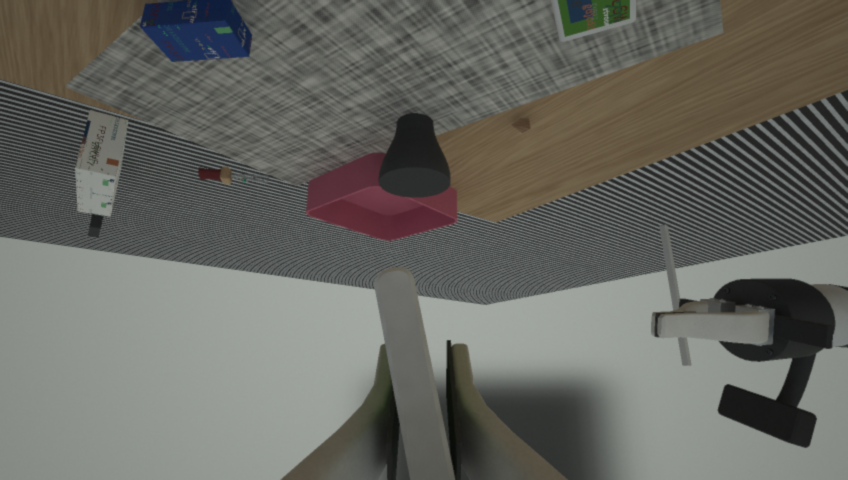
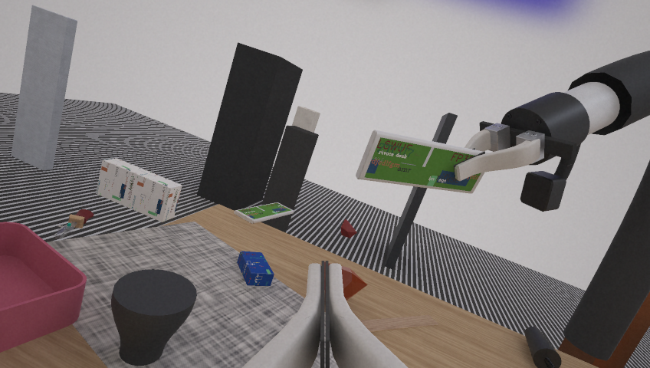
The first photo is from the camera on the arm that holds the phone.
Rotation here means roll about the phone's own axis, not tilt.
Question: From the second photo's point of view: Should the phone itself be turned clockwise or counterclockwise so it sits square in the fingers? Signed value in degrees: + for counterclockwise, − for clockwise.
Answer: 12

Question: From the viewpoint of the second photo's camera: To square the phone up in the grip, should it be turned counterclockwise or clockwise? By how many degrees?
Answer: Counterclockwise, 12°

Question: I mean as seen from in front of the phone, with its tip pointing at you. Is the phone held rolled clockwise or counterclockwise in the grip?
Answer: Clockwise
